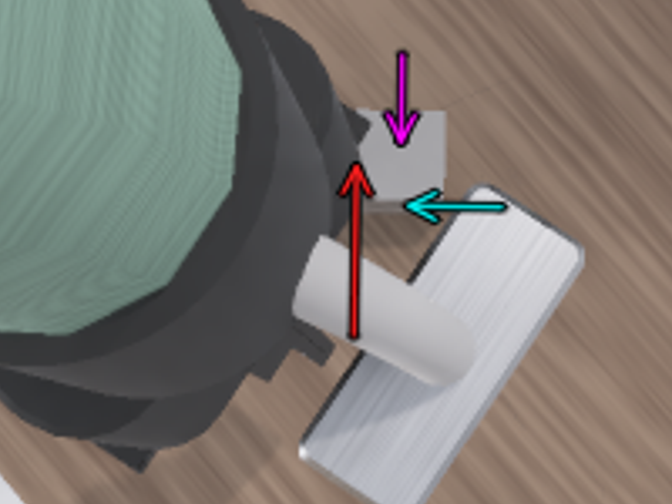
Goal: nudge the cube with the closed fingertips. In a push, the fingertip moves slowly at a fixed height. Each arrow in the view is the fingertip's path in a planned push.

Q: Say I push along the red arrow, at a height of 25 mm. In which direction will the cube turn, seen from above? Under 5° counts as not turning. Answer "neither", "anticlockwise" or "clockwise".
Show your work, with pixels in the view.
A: The push goes from [353, 335] to [356, 166].
In the view, it goes mostly up.
The center of mass is at [400, 163]. Projected to the push's height, it's at [399, 157].
The push's line passes left of the center of mass.
Pushing up, left of the center of mass, turns it clockwise.
Answer: clockwise
